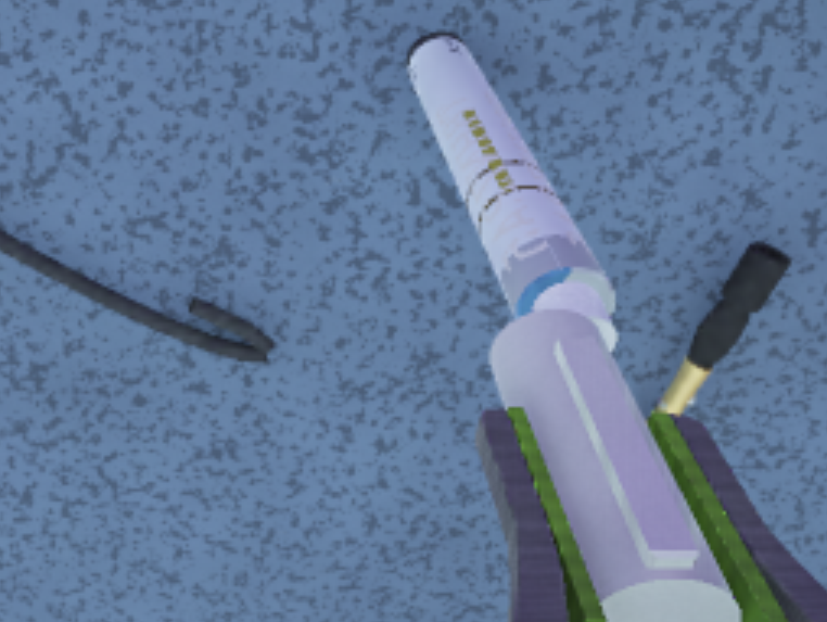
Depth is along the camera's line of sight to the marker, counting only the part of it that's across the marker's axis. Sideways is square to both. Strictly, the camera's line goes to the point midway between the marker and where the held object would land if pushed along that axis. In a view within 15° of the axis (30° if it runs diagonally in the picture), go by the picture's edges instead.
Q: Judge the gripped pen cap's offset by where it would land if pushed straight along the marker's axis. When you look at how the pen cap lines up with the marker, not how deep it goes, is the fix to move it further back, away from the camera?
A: Yes
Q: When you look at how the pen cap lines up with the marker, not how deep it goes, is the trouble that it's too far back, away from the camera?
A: No
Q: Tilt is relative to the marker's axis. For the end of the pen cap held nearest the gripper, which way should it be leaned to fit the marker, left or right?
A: right
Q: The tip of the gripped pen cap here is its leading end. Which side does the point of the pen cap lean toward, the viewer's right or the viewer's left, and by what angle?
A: The viewer's right, 2°
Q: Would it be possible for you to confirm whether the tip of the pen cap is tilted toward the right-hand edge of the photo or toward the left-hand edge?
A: It is tilted toward the right-hand edge.
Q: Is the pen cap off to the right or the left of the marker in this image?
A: The left
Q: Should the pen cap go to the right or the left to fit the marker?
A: It should go to the right.
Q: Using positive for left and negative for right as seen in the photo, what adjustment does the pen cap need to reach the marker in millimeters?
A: -5 mm
